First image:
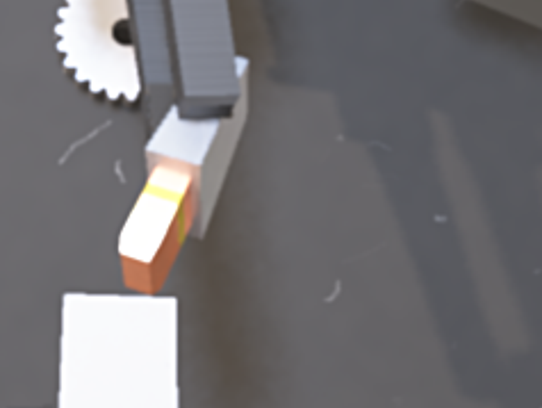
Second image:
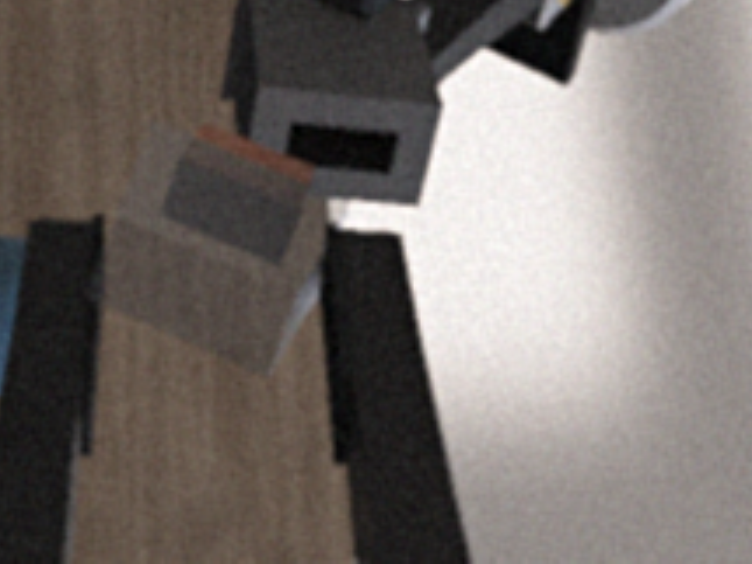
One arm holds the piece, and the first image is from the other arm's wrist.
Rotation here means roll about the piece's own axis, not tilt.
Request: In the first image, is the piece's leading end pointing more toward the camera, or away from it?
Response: Toward

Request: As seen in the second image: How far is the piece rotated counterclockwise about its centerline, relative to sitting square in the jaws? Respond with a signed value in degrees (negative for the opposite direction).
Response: -18.4

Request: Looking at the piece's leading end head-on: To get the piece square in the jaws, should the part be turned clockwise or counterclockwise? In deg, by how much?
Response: Clockwise, 18.4°

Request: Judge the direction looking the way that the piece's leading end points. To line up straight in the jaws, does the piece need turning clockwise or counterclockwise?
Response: Counterclockwise

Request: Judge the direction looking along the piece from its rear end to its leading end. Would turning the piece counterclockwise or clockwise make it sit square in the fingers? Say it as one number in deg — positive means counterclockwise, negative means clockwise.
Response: 18.4
